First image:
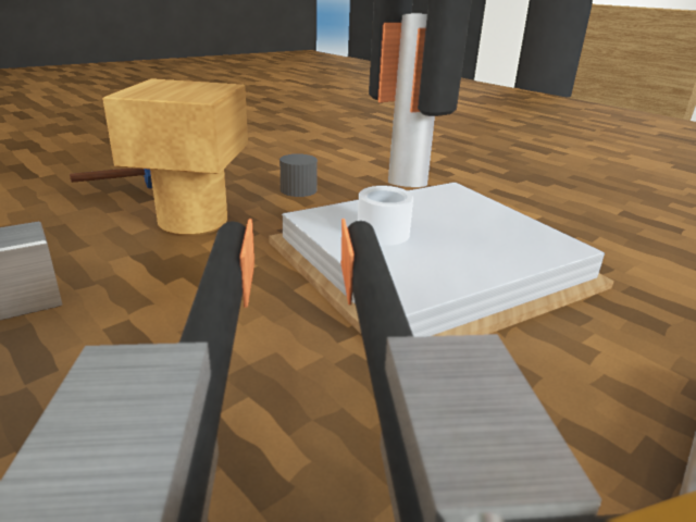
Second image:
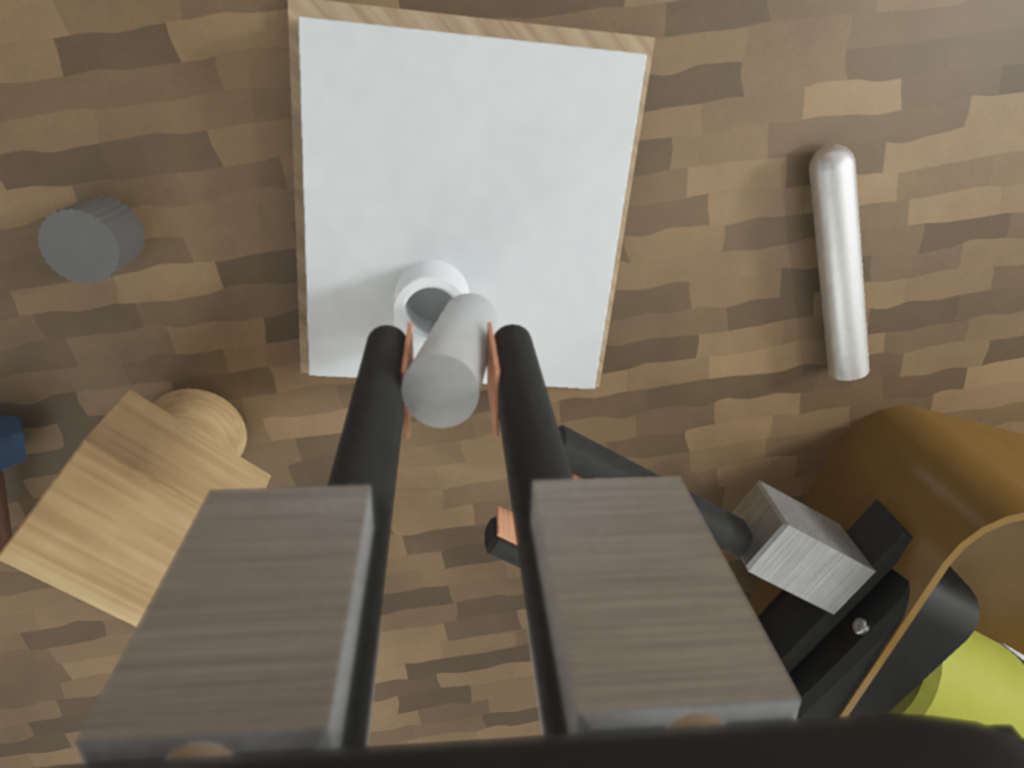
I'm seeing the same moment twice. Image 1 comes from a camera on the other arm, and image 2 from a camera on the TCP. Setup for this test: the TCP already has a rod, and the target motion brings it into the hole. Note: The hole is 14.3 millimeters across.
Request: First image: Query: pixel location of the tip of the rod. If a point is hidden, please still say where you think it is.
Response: x=407, y=183
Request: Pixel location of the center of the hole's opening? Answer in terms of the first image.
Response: x=386, y=195
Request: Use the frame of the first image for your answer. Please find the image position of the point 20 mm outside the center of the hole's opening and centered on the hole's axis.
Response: x=390, y=142
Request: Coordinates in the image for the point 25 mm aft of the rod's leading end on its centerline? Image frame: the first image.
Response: x=414, y=110
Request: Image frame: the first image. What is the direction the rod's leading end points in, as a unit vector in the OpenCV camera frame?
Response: [-0.06, 0.95, 0.31]
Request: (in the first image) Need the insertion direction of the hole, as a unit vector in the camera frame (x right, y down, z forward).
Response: [-0.04, 0.88, 0.47]
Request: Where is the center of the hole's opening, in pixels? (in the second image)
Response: x=431, y=314
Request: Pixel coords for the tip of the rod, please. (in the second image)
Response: x=469, y=319
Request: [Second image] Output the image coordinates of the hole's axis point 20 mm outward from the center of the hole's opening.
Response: x=429, y=343
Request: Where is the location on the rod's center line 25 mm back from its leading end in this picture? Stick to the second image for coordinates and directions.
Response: x=458, y=347
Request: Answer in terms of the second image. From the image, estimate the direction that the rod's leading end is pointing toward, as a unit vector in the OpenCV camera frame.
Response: [0.03, -0.31, 0.95]
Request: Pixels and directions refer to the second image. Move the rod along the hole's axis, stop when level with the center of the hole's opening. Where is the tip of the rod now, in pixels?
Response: x=469, y=309
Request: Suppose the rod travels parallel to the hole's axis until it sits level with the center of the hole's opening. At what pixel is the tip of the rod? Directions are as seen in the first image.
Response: x=405, y=203
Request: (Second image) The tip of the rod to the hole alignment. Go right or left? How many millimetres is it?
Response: Left, 9.8 mm
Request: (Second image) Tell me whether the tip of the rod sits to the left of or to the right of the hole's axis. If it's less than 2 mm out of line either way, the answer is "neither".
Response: Right
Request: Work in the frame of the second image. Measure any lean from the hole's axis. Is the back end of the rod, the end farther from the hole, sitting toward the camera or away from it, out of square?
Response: Toward the camera
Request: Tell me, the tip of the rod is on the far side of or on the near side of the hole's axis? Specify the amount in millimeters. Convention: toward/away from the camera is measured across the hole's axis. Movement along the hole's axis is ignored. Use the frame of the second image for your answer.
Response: Near side, 1.2 mm
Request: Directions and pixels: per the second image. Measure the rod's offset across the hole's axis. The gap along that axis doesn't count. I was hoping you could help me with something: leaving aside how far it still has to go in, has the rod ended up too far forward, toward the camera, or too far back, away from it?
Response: forward
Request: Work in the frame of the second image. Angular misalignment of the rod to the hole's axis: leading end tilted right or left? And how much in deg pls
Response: Right, 7°
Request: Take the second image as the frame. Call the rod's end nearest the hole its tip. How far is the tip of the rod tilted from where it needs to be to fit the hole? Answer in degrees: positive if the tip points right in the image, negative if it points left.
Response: +7°
